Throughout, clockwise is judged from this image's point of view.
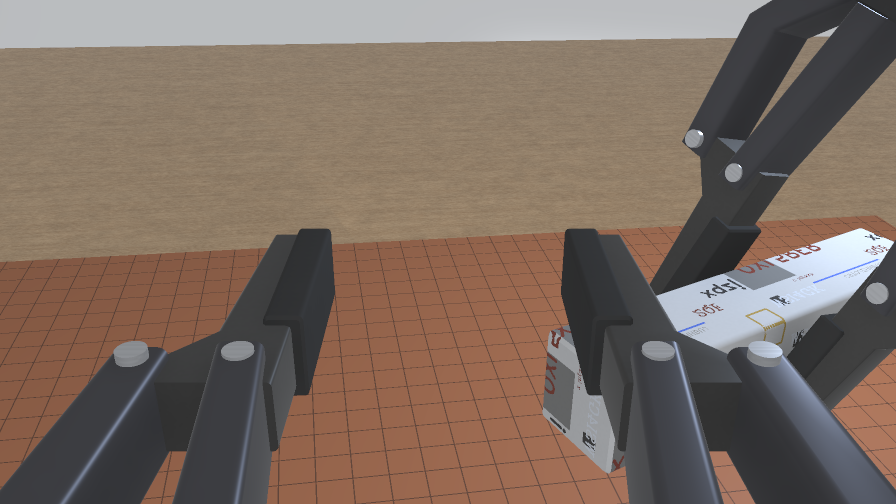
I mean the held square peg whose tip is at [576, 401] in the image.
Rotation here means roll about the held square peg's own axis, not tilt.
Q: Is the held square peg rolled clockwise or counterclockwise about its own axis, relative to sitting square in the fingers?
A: counterclockwise
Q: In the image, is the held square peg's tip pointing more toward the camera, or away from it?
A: toward
